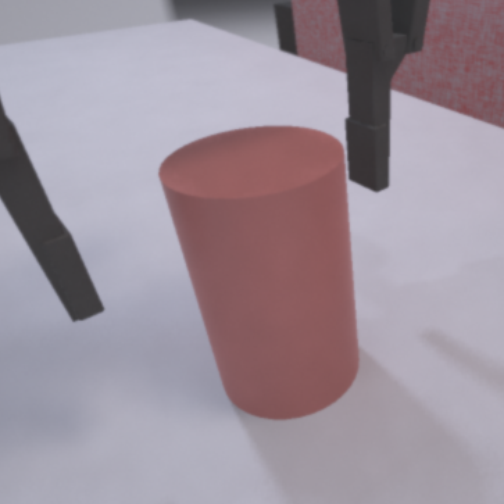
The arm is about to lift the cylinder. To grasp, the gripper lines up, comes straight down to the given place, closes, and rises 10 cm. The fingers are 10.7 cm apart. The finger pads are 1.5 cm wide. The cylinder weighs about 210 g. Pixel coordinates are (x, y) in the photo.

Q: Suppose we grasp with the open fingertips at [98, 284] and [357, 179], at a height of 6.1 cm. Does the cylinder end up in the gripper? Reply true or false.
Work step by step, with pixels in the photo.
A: Way in: clear.
The fingers overlap it by 3.1 cm from their tips.
Width at the pads: 5.4 cm
Once gripped, the pads press on it about 15° from head-on.
Weight: about 210 g
Center of mass: [275, 275], 1.6 cm horizontally from the middle of where it's gripped
The pads can hold that.
Answer: true
